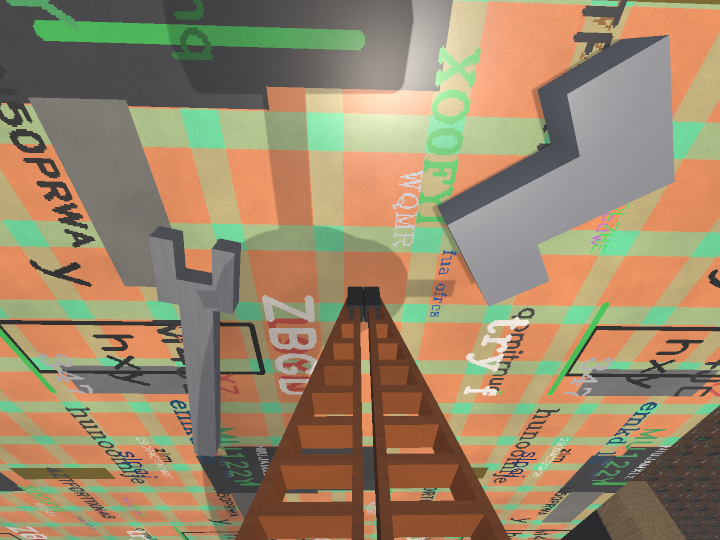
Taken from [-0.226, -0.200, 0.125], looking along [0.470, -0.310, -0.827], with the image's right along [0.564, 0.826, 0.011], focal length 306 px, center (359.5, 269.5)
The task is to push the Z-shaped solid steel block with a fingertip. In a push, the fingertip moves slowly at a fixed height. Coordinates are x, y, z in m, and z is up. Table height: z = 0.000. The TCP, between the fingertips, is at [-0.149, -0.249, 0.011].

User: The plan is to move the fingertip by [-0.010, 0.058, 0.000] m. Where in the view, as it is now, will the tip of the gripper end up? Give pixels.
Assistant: [468, 214]

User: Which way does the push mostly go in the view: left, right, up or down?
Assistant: right

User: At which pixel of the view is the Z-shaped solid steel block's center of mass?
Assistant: [544, 195]

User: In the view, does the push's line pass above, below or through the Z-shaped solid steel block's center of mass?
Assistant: Above it

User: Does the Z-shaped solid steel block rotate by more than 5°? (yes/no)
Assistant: yes

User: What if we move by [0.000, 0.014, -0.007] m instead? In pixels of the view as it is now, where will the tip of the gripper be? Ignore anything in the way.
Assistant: [386, 272]

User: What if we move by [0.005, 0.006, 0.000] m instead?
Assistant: [378, 295]

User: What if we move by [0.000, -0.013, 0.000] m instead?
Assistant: [341, 306]

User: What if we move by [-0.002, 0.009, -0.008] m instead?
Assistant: [376, 272]
